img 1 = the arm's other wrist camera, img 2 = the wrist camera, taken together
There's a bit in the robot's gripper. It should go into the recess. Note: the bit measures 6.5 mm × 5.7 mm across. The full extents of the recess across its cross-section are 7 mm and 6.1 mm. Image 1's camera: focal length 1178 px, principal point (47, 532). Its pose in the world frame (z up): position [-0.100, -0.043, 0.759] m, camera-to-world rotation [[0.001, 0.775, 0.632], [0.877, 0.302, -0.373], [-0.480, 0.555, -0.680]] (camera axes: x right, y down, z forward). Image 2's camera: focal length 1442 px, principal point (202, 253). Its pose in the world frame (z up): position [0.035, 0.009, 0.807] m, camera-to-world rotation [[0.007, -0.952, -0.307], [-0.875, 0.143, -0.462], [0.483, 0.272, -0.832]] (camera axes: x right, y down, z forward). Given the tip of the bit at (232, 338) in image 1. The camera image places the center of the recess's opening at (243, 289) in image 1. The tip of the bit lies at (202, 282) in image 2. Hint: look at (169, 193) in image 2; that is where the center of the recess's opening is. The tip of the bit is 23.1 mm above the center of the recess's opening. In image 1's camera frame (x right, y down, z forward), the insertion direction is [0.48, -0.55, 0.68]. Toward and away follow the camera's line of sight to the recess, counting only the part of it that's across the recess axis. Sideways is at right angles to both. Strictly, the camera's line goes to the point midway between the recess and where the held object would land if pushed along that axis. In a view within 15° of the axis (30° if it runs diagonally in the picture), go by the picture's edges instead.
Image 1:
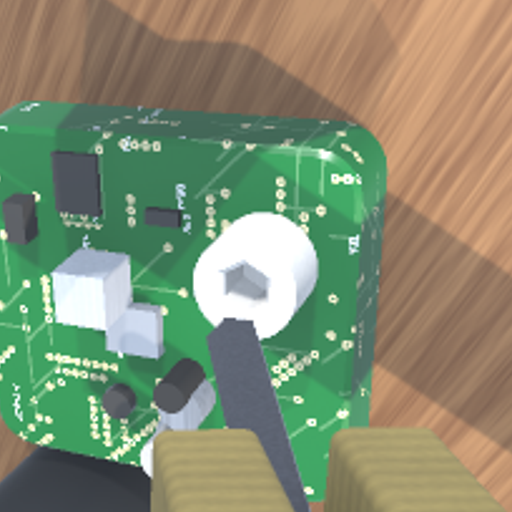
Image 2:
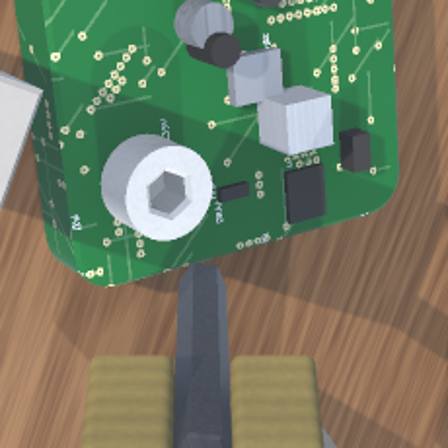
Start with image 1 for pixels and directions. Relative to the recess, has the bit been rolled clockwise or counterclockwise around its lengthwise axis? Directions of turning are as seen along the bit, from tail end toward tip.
counterclockwise

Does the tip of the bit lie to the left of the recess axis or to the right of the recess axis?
right

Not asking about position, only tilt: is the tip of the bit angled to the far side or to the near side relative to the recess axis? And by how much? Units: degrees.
far side, 17°

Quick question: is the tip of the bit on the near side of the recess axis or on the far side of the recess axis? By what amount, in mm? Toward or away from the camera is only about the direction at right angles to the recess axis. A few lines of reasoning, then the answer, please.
Image 1: tip at (232, 338), recess at (243, 289)
Image 2: tip at (202, 282), recess at (169, 193)
Let g be the gap along the axis, d the offset away from image 1's camera, and s the offset to the right in image 1
s ≈ 3.0 mm
In image 1 it looks 4.9 mm out along the axis: 0.54 g + 0.84 d - 0.01 s = 4.9
In image 2 it looks 8.8 mm across the axis (down is positive): -1.0 d + 0.01 s = 8.8
Solving: g = 22.8 mm, d = -8.8 mm
Final answer: near side, 8.8 mm
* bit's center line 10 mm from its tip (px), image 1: (244, 382)
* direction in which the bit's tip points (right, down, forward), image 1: [0.00, -0.61, 0.79]
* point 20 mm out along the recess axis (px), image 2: (235, 227)
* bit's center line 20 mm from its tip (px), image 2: (202, 337)
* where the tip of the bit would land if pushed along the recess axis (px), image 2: (128, 237)
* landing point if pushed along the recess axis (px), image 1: (298, 260)

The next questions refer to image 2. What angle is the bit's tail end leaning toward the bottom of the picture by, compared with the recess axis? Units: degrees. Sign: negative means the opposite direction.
+16

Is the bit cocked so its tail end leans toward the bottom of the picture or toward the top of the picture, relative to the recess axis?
down

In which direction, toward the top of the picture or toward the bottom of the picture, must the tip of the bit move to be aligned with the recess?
up

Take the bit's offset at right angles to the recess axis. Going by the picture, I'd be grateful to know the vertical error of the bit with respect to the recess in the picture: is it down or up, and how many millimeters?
Down, 8.9 mm
